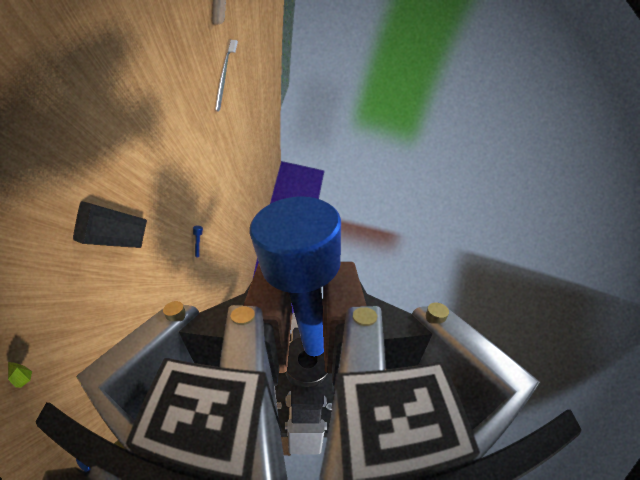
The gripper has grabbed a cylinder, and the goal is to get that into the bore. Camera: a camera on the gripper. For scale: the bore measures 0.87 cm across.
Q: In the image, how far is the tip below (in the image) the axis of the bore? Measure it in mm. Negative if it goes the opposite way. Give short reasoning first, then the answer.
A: Tip at (314,347), bore at (307,359)
Gap along the axis ≈ 17.0 mm
Pushed straight in, it lands at (312,357)
Its miss has a component of 1.5 px up in the image
Scale that way ≈ 2.15 px/mm
Offset = 1.5 / 2.15 = 0.7 mm
=> -0.7
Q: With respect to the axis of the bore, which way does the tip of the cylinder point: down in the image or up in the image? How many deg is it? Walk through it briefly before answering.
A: Tip at (314,347)
50 mm back along its center line: (299,252)
If it were straight, that would be at (331,276)
The difference has a component of 25.5 px up in the image
At about 3.92 px/mm, that's 25.5 / 3.92 = 6.5 mm
Its tail end leans asin(6.5 / 50) = 7° that way, so its tip points down in the image
=> down, 7°
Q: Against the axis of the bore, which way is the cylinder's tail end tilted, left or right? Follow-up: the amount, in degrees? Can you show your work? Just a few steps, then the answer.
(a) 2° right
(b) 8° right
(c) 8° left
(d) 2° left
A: Tip at (314,347)
50 mm back along its center line: (299,252)
If it were straight, that would be at (331,276)
The difference has a component of 32.0 px left
At about 4.83 px/mm, that's 32.0 / 4.83 = 6.6 mm
Its tail end leans asin(6.6 / 50) = 8° that way, so its tip points right
=> c
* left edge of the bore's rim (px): (297,358)
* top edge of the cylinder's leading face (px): (314,339)
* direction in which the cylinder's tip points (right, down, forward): [0.07, 0.75, 0.65]
